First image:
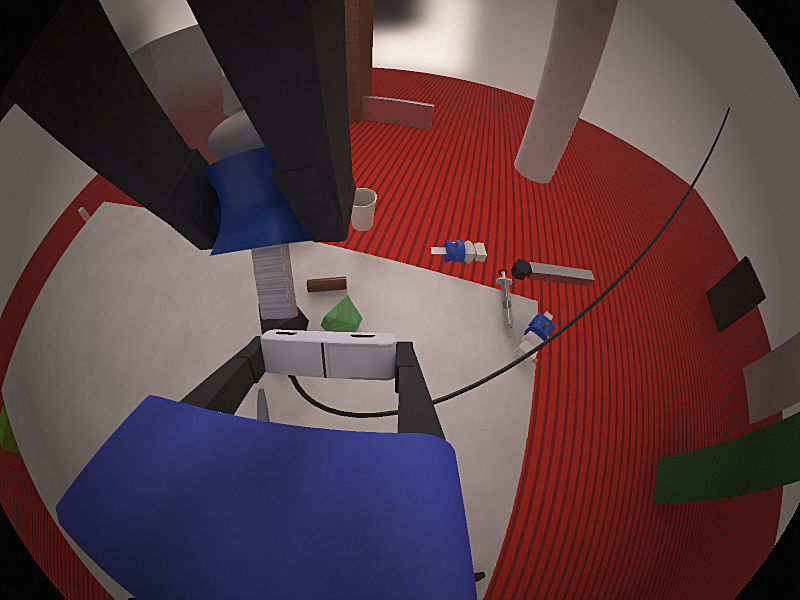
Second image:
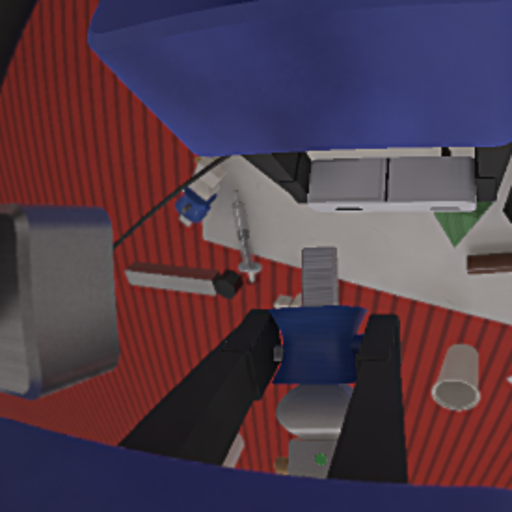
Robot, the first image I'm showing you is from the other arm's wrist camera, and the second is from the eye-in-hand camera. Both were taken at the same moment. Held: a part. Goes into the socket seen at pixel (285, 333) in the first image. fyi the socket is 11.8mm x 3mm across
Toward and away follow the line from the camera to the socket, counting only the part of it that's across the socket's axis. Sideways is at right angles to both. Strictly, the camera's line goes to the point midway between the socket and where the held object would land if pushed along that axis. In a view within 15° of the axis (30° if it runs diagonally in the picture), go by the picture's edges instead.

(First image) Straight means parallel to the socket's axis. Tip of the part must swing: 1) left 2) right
1
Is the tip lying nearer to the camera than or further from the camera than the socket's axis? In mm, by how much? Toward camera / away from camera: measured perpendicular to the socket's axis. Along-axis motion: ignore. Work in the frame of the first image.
Nearer, 74.6 mm
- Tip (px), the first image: x=278, y=317
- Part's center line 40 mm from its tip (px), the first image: x=262, y=162
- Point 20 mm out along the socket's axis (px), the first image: x=282, y=296
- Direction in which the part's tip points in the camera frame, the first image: [0.07, 0.97, 0.23]
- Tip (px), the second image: x=318, y=247
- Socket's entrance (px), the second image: x=445, y=208
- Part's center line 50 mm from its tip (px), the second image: x=324, y=420
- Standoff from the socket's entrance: 28.3 mm
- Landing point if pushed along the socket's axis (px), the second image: x=325, y=156
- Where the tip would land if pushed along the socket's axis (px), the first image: x=291, y=410
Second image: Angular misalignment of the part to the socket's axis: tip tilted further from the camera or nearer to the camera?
Further
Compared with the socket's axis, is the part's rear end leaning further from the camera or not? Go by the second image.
No
